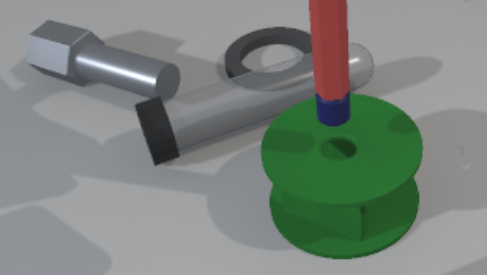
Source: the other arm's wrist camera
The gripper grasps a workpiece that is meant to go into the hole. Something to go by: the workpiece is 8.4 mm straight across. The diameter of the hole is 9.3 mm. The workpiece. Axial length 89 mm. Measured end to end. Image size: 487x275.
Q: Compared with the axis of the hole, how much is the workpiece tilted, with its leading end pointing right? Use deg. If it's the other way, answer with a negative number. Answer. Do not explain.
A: 0
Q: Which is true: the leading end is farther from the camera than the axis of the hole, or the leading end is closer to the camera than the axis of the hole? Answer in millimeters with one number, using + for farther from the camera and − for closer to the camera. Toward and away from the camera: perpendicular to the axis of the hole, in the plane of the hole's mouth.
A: 0
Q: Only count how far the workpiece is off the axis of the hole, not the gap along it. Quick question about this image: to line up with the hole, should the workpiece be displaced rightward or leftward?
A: It should be displaced rightward.
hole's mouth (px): [339, 146]
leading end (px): [334, 118]
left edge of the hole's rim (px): [321, 147]
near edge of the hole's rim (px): [339, 158]
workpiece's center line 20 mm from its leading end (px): [330, 53]
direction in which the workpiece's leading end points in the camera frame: [0.01, 0.70, 0.72]
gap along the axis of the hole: 10 mm
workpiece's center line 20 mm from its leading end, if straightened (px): [330, 53]
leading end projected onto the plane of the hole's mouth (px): [335, 147]
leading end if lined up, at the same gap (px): [337, 117]
